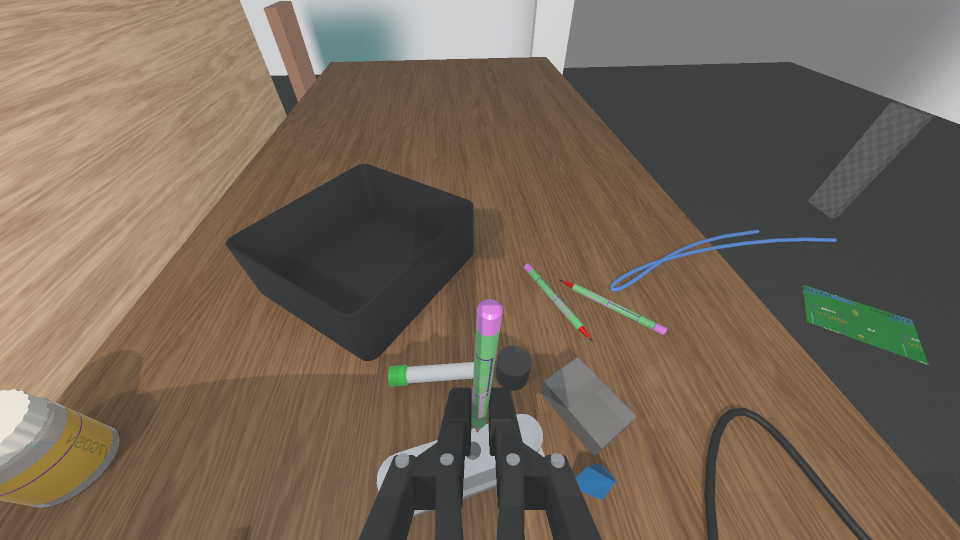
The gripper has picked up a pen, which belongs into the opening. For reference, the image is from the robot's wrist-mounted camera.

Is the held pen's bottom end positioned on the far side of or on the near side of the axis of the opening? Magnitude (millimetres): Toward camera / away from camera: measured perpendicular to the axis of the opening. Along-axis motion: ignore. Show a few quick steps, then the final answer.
Bottom at (477, 431), opening at (472, 450)
Gap along the axis ≈ 36.2 mm
Pushed straight in, it lands at (477, 452)
Its miss has a component of 2.1 px to the near side
Scale that way ≈ 1.8 px/mm
Offset = 2.1 / 1.8 = 1.2 mm
Answer: 1.2 mm to the near side
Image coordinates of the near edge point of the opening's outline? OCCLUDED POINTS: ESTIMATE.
(473, 459)
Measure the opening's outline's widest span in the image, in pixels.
18
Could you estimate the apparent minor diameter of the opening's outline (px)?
17
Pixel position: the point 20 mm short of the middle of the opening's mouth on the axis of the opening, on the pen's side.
(472, 439)
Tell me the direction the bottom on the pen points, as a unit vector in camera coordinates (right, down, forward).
[-0.04, 0.70, 0.72]
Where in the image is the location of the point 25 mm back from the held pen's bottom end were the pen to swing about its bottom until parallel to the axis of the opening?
(476, 413)
